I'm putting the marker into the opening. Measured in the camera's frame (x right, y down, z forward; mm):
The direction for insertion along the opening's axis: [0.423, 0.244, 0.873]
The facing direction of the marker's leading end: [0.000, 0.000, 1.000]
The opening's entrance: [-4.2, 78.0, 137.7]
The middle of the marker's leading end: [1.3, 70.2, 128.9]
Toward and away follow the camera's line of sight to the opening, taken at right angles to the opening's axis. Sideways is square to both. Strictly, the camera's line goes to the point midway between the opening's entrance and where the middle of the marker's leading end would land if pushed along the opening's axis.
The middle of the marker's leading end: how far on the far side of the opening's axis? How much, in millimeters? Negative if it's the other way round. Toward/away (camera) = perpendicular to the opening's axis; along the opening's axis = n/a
-10.8
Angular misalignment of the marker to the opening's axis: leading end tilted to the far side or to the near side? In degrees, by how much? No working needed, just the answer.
14 degrees to the far side
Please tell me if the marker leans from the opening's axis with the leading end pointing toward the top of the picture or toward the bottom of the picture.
up
